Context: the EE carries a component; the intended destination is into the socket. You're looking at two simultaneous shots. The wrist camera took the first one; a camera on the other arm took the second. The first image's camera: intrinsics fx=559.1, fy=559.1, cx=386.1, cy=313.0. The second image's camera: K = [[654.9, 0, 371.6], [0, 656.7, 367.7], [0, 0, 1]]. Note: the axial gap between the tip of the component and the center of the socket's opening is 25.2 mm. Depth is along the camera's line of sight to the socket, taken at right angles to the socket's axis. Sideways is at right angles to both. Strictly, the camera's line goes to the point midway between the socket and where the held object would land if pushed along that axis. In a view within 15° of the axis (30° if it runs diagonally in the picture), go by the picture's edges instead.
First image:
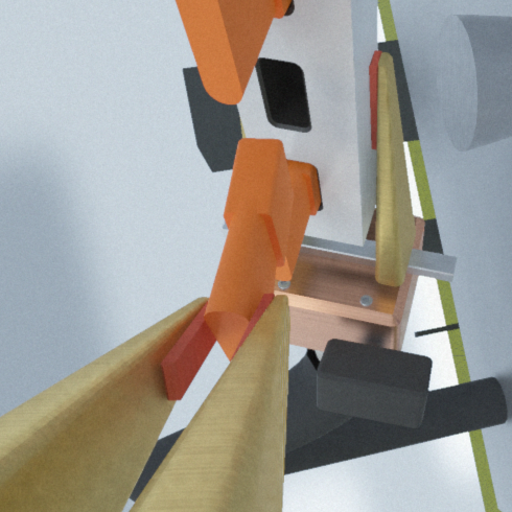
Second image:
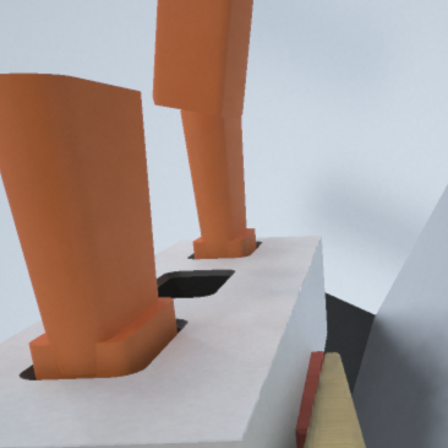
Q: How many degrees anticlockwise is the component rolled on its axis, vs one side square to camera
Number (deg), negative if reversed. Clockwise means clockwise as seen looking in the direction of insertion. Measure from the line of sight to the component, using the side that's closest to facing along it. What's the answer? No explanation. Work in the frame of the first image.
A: +17

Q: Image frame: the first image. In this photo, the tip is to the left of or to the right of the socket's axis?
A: Right

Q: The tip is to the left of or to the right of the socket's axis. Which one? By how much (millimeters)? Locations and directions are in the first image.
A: 3.2 mm right

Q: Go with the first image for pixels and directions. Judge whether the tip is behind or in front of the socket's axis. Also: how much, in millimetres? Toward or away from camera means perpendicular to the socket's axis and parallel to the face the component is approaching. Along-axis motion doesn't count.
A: 4.0 mm in front

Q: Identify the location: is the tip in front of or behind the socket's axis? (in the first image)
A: In front

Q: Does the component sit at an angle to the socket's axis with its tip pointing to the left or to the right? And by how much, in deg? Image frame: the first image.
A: 10° left

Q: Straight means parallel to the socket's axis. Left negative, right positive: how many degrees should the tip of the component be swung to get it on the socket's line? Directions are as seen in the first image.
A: 10°
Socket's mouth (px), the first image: [284, 97]
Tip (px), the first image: [268, 168]
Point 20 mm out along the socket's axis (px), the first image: [258, 154]
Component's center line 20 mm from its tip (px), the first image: [256, 240]
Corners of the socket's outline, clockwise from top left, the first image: [256, 59], [299, 66], [309, 131], [271, 124]
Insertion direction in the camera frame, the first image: [0.22, -0.86, 0.46]
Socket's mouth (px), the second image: [187, 282]
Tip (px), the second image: [200, 112]
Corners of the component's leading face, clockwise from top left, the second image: [152, 104], [185, 109], [241, 119], [219, 116]
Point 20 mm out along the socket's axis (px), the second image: [170, 150]
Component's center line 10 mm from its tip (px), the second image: [206, 39]
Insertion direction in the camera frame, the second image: [0.03, 0.94, 0.33]
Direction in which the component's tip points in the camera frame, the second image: [-0.16, 0.93, 0.32]
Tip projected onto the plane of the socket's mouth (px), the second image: [219, 279]
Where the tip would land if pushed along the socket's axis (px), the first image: [300, 93]
